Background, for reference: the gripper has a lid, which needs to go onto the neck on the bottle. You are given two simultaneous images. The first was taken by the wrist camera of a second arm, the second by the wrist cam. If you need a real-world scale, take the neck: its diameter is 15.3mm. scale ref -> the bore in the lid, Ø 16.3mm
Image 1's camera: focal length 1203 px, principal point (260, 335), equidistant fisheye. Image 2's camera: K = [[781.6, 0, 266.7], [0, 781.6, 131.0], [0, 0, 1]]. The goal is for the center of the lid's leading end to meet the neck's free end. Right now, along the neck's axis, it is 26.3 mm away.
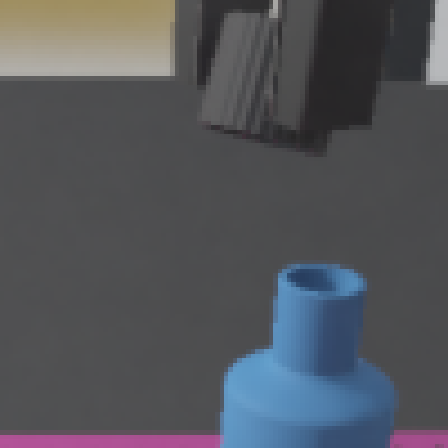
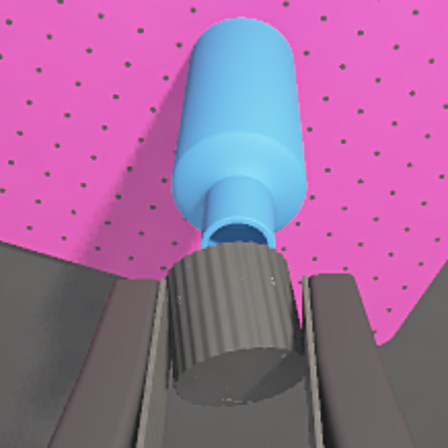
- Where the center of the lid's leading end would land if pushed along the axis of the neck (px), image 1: (248, 294)
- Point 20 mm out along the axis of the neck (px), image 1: (334, 167)
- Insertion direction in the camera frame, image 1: [-0.08, 0.91, 0.40]
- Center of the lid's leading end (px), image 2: (226, 276)
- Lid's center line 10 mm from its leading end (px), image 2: (235, 331)
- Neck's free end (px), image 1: (322, 279)
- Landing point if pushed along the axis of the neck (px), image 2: (229, 184)
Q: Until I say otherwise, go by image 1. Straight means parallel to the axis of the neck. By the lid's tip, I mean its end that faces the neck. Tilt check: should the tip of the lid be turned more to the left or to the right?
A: right
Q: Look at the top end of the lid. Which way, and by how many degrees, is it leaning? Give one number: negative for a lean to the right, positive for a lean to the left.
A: -9°
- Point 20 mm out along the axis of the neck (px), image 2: (236, 318)
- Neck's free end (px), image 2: (237, 247)
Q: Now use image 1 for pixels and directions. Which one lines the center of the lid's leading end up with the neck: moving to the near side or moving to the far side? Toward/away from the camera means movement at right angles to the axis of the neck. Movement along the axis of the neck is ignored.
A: Far side
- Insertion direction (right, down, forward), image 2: [-0.02, -0.52, 0.85]
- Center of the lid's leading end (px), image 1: (260, 139)
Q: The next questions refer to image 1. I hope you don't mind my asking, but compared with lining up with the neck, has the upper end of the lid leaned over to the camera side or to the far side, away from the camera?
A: Far side
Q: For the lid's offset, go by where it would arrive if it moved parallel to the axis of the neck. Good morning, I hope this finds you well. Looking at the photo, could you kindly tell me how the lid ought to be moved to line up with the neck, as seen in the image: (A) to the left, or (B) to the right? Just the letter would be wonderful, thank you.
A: B
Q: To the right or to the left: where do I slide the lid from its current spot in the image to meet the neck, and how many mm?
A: To the right, 12 mm
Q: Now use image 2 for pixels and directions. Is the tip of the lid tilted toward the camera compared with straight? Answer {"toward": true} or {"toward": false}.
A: {"toward": true}
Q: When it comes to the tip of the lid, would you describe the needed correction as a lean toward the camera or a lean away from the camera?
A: Away
